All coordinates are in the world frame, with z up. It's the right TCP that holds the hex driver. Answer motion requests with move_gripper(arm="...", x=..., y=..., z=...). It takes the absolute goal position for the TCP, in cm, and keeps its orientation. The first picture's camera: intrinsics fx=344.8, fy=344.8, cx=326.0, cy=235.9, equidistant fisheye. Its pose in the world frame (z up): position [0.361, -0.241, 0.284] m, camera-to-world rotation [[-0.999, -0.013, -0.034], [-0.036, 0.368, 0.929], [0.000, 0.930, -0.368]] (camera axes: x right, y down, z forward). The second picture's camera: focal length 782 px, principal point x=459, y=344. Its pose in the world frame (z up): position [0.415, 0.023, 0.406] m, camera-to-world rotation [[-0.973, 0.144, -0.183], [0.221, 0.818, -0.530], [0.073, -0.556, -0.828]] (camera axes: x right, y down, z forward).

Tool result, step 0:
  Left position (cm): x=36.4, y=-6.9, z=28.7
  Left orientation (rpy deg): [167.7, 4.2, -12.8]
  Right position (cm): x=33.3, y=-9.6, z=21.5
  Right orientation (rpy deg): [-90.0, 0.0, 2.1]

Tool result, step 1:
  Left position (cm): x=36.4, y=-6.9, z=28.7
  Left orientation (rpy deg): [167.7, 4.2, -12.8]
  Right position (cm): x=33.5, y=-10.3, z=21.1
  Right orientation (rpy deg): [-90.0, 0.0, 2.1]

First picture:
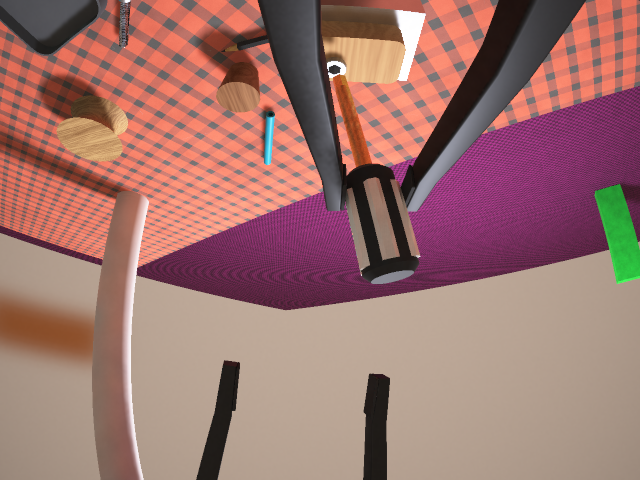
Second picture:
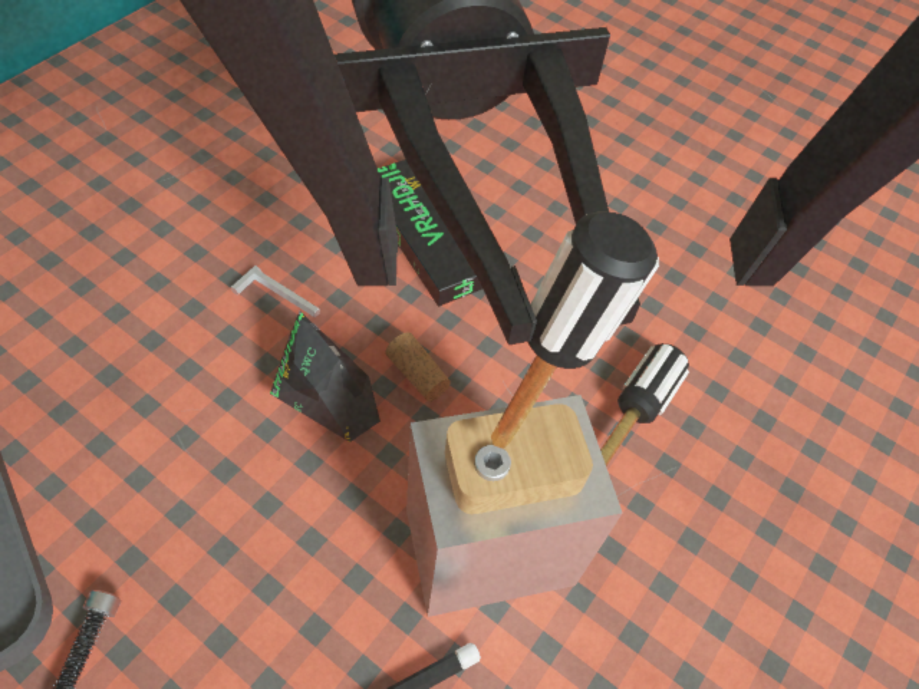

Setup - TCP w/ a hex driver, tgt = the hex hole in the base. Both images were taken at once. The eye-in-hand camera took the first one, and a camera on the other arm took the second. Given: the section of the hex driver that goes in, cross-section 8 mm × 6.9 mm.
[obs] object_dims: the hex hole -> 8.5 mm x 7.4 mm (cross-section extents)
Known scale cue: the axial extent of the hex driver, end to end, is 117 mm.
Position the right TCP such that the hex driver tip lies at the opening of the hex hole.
move_gripper(arm="right", x=33.7, y=-10.0, z=20.0)
